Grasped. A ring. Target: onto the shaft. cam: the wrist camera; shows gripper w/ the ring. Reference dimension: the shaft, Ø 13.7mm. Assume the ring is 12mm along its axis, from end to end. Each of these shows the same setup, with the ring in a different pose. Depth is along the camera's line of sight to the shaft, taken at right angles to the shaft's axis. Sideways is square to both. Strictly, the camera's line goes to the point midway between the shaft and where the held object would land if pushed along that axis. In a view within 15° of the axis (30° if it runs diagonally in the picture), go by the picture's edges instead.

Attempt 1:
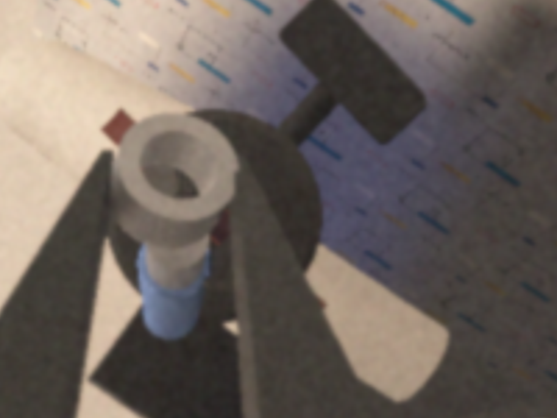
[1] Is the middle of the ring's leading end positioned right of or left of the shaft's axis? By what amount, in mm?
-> 2.9 mm left

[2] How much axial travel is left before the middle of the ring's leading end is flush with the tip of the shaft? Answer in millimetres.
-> Unclear from nearly end-on: about 13 to 34 mm. A side view would help.

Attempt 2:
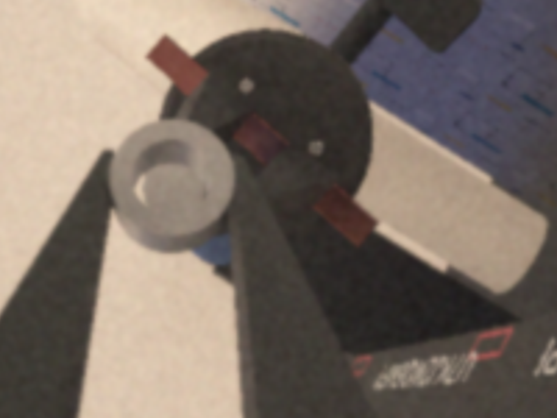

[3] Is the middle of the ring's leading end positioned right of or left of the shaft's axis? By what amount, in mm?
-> 2.4 mm right

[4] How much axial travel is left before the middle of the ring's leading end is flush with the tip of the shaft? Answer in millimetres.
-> Unclear from nearly end-on: about 11 to 31 mm. A side view would help.

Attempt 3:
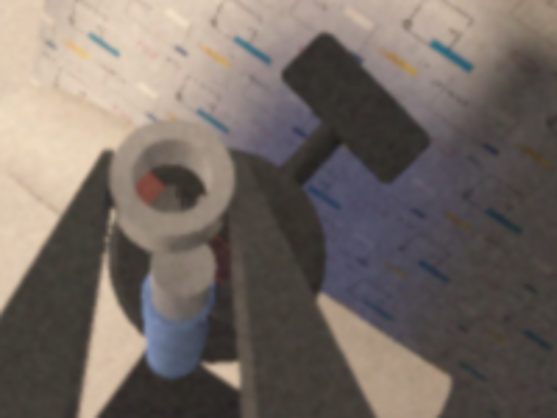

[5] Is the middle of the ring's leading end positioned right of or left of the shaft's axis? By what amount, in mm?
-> 3.4 mm left

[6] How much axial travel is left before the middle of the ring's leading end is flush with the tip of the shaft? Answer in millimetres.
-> Unclear from nearly end-on: about 12 to 32 mm. A side view would help.

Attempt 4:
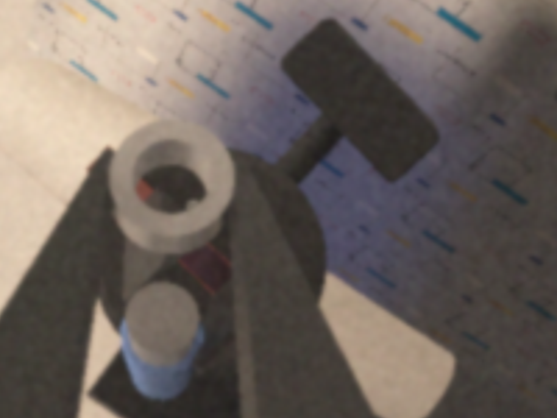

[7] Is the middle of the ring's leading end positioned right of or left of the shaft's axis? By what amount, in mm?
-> 1.5 mm right

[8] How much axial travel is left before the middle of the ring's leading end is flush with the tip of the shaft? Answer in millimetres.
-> Unclear from nearly end-on: about 0 to 12 mm. A side view would help.

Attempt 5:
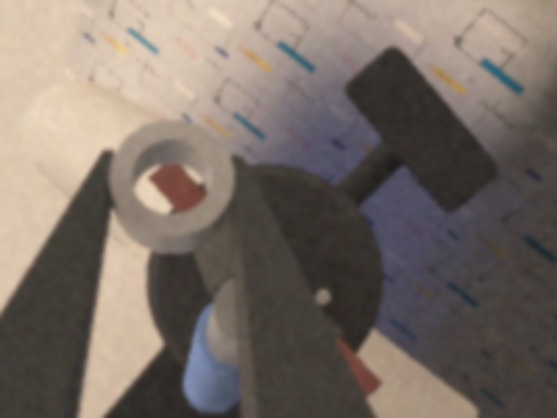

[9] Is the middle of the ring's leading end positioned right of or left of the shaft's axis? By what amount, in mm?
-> 18.9 mm left

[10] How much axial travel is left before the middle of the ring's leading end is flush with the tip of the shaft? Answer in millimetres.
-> Unclear from nearly end-on: about 0 to 8 mm. A side view would help.

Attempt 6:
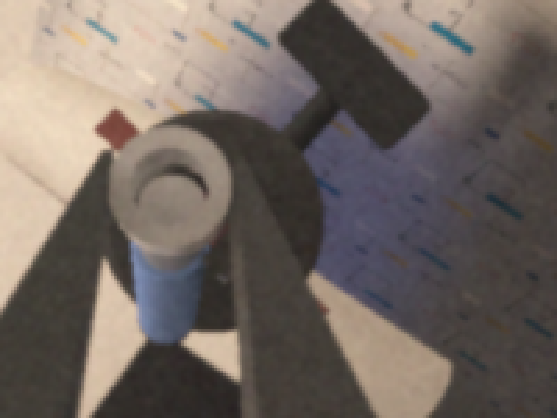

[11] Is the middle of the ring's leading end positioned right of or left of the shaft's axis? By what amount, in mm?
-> 0.0 mm
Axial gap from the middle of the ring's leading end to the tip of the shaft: 9.3 mm

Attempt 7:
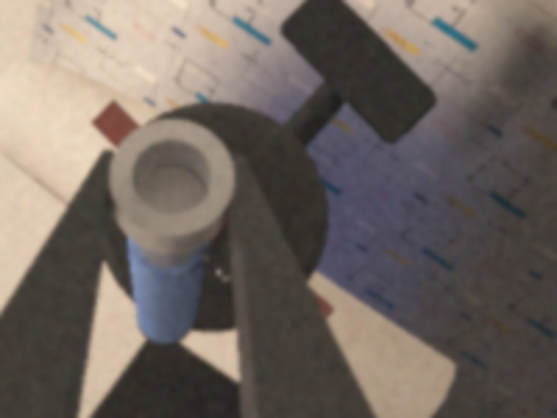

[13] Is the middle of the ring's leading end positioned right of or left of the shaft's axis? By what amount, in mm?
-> 0.0 mm
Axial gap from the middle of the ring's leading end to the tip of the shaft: 0.1 mm

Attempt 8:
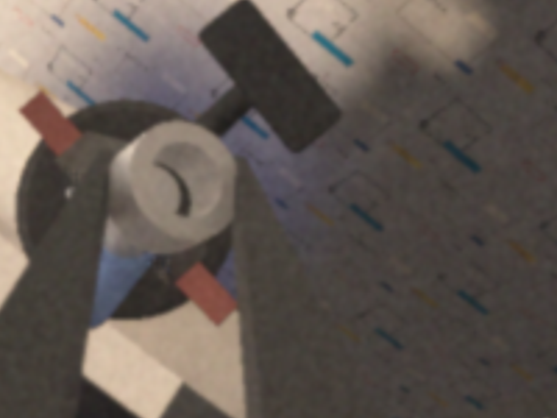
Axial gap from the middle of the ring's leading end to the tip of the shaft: 12.6 mm
